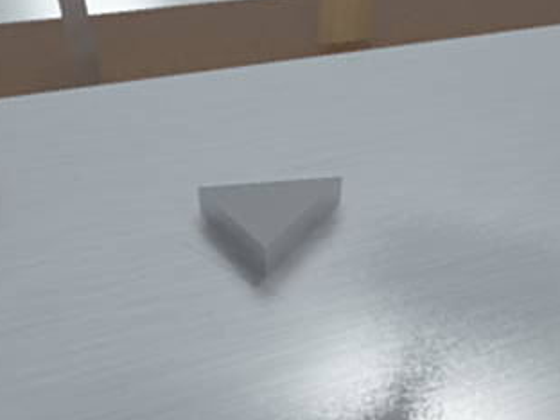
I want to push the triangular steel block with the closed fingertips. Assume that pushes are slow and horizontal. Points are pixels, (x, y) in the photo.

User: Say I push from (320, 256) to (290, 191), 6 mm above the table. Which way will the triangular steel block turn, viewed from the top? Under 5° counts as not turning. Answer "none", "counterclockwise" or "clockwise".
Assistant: counterclockwise
